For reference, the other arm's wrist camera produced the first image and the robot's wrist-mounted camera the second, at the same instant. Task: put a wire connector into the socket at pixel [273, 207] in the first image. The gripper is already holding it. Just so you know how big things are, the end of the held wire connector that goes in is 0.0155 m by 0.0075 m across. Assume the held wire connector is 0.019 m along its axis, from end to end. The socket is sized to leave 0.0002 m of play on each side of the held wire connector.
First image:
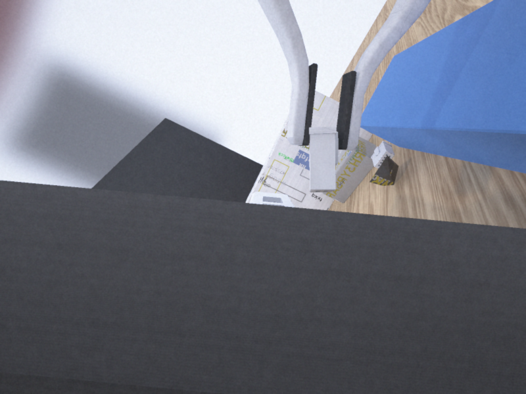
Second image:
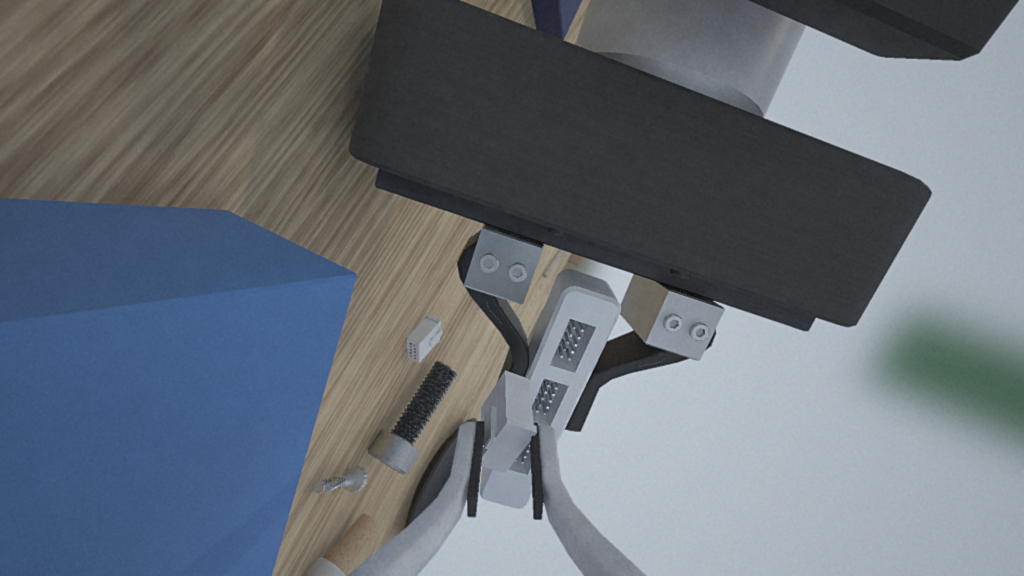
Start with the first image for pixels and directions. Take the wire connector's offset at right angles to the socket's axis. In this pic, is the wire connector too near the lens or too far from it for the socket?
Too near
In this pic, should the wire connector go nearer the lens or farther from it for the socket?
Farther
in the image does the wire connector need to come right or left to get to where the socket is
left
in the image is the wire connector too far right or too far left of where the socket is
too far right
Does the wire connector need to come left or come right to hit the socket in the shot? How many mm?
Left, 15.3 mm
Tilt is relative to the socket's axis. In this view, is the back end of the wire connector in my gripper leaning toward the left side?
Yes
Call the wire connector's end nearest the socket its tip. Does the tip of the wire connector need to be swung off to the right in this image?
No.
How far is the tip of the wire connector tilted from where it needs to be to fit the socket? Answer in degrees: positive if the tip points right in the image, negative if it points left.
+6°
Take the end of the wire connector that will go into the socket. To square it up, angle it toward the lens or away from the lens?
Away from the lens
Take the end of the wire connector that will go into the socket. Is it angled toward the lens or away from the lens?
Toward the lens
